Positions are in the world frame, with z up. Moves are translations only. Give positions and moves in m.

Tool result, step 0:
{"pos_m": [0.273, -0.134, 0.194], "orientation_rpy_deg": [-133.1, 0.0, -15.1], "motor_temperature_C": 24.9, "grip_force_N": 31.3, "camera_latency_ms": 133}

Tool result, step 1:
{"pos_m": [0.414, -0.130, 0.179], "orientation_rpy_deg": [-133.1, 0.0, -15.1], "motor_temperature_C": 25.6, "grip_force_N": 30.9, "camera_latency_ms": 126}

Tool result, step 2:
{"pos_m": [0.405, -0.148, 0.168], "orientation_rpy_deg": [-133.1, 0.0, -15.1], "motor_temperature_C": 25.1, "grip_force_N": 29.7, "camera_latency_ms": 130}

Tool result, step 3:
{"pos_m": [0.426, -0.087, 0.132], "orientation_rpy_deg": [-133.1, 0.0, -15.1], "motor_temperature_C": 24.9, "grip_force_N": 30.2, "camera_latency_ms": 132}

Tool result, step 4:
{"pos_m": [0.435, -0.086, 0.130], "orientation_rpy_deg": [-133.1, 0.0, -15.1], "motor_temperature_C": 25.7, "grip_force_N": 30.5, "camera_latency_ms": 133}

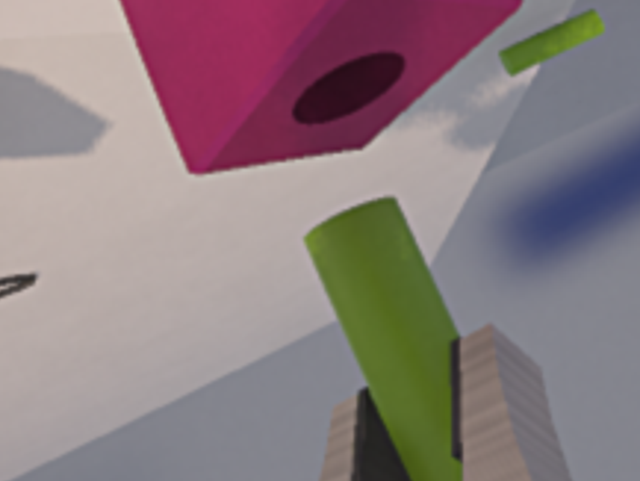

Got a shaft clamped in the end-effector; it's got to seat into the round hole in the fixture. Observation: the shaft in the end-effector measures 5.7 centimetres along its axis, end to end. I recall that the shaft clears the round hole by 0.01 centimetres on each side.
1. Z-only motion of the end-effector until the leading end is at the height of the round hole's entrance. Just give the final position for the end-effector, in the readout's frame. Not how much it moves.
[0.435, -0.086, 0.121]
